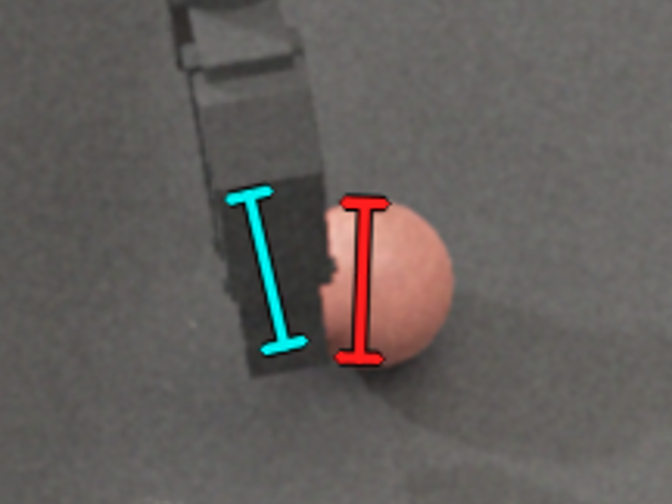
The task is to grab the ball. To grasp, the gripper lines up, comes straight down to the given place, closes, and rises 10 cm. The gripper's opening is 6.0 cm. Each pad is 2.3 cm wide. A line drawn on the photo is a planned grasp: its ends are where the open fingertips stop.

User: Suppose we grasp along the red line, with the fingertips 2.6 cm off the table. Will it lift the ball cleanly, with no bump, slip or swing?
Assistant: Yes
